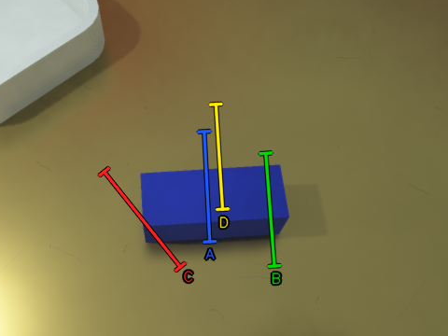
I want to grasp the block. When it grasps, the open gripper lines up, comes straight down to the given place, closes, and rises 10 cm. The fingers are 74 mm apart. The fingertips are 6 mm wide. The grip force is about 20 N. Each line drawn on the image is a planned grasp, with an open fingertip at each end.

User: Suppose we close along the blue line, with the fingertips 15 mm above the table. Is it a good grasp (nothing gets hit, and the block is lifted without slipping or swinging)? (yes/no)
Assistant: yes
